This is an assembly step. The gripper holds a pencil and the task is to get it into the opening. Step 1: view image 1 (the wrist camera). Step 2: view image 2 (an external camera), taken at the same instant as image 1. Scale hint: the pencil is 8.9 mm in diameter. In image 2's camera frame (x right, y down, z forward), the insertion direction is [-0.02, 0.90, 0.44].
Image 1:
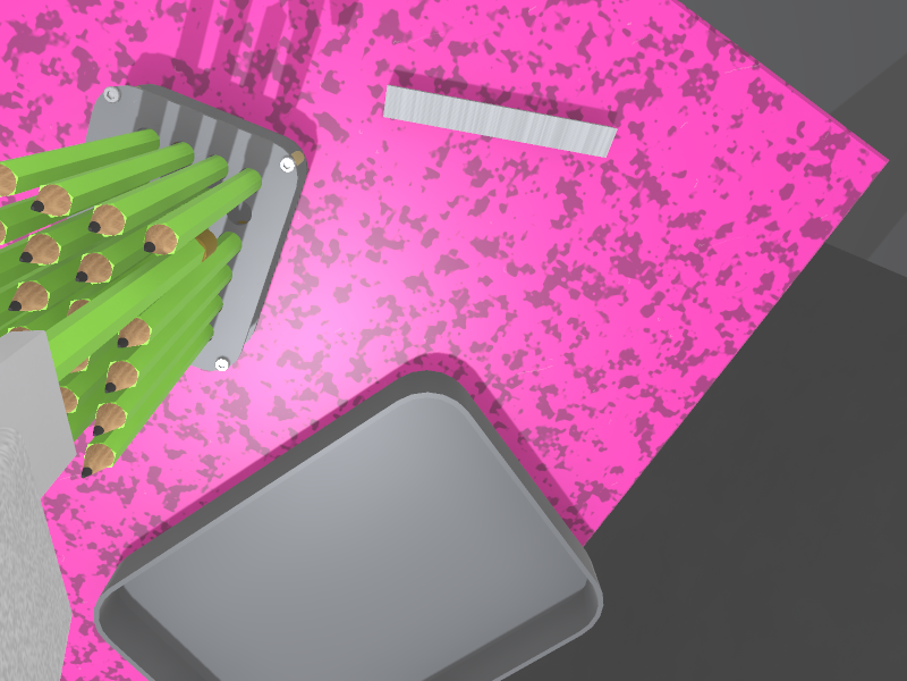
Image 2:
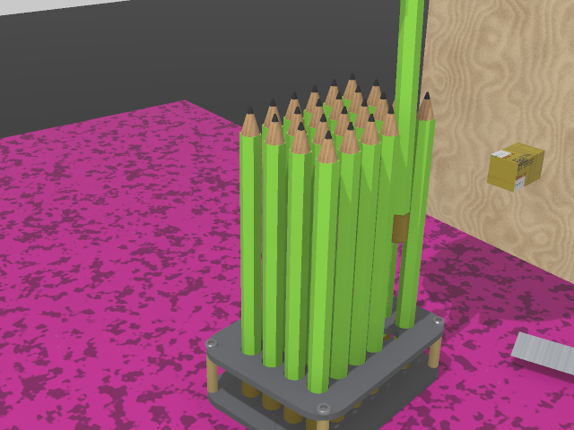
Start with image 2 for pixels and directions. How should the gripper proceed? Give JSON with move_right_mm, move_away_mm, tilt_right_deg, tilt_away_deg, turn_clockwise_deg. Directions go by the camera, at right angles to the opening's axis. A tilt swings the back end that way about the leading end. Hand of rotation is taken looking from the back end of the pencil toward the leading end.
{"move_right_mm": 0.0, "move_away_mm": 0.1, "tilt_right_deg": 1, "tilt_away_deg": 0, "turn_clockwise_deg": 0}
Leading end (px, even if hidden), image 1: x=204, y=241
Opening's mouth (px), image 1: x=239, y=212
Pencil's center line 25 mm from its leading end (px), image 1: x=178, y=260
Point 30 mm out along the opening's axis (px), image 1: x=219, y=228
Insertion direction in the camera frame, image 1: [-0.05, -0.35, 0.94]
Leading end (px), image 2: x=397, y=239
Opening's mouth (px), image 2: x=388, y=334
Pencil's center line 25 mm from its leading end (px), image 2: x=400, y=187
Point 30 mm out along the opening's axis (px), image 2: x=393, y=278
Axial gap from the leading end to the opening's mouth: 50.0 mm
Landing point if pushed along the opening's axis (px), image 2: x=388, y=334
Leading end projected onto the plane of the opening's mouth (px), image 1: x=239, y=213
